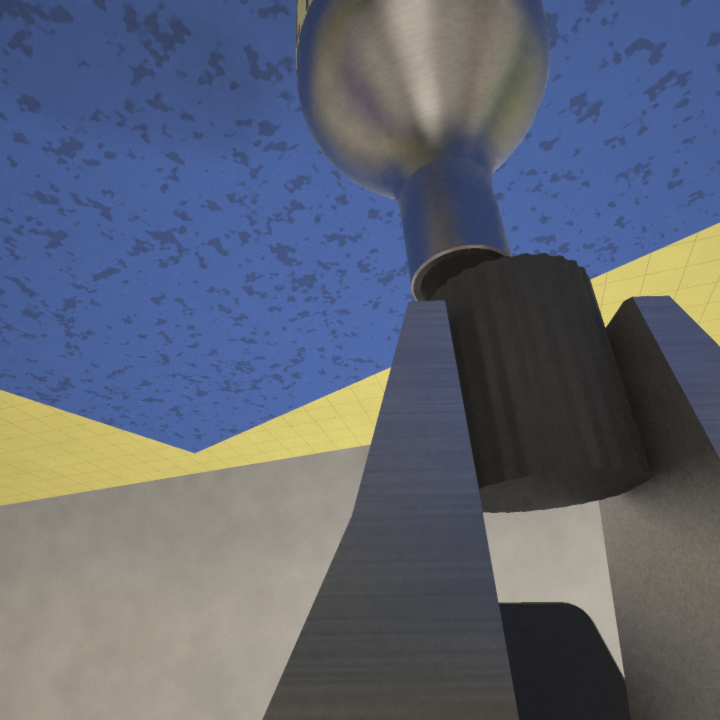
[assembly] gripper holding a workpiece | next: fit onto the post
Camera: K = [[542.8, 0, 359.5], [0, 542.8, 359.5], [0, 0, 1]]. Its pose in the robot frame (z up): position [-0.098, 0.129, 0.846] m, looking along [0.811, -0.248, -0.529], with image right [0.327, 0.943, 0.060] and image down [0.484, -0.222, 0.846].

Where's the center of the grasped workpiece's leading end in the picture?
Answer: (505, 302)

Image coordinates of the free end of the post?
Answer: (463, 283)

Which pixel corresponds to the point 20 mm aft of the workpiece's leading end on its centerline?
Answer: (541, 456)

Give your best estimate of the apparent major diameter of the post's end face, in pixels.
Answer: 106 px

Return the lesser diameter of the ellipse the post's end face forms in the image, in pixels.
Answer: 65 px

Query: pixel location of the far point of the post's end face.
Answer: (471, 312)

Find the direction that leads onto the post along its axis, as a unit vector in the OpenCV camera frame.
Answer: [-0.06, -0.85, 0.53]

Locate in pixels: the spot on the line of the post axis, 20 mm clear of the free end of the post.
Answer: (494, 432)

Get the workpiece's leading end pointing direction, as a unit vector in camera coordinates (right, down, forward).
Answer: [-0.07, -0.89, 0.44]

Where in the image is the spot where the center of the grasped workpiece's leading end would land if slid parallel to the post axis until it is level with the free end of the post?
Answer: (504, 295)

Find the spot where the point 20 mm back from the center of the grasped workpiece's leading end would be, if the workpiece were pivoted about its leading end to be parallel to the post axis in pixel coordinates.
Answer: (543, 450)

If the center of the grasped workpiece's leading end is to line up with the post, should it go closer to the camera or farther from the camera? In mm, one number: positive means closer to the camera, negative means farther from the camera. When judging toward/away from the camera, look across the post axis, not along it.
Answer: 4.5

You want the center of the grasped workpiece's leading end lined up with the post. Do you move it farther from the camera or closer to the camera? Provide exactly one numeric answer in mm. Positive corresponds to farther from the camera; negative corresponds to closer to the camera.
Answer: -4.5

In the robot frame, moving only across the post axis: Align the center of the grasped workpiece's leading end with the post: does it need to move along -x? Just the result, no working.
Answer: Yes

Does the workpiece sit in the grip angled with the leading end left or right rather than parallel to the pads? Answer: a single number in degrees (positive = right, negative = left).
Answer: -3

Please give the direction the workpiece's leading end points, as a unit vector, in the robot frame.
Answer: [-0.10, 0.02, -1.00]

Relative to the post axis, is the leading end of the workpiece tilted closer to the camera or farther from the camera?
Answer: Closer

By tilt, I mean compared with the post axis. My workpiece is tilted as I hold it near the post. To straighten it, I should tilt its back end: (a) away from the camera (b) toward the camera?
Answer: b

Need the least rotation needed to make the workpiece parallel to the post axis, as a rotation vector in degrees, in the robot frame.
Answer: [-1, -6, 0]

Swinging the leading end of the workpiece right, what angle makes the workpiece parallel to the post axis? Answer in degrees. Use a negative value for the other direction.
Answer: -1

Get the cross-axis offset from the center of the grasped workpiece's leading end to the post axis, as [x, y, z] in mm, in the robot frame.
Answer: [-4.5, -4.5, 0.0]

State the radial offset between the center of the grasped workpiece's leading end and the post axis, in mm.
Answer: 6.3 mm
